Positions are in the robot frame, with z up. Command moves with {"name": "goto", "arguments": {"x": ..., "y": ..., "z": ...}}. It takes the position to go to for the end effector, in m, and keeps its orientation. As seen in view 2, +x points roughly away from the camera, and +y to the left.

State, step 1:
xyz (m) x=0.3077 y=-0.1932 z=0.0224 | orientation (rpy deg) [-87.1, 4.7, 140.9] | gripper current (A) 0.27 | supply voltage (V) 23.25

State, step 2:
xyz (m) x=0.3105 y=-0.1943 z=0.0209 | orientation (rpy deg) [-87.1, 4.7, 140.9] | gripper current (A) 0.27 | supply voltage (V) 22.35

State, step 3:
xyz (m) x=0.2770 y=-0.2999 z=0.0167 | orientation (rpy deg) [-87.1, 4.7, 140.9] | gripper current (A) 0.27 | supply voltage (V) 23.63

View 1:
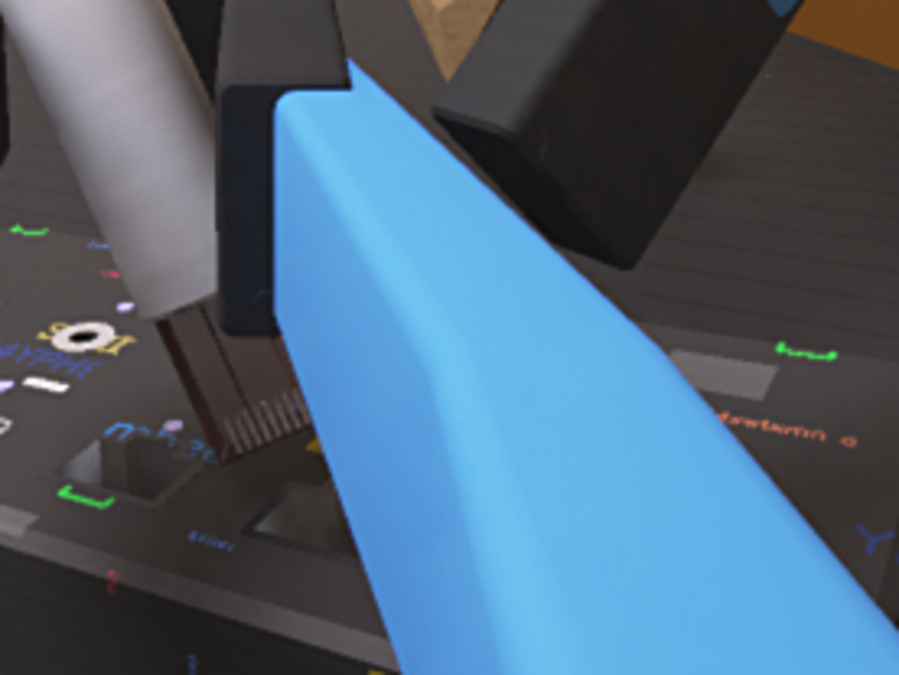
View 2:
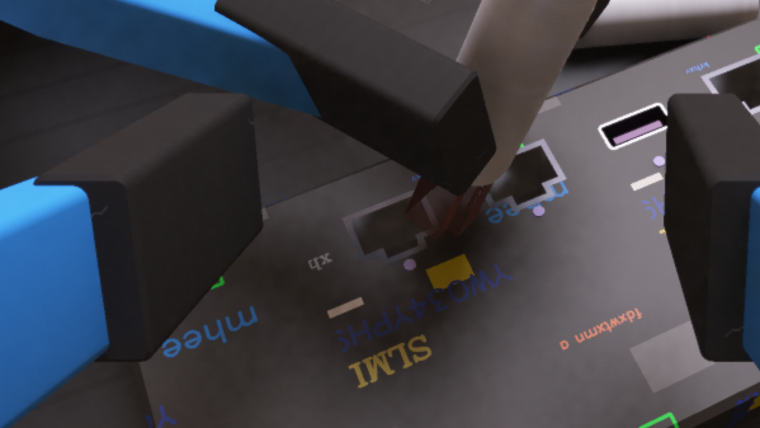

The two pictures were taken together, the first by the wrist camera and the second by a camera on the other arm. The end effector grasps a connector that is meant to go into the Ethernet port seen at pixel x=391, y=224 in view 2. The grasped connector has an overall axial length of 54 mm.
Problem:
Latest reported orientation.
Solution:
[-87.1, 4.7, 140.9]
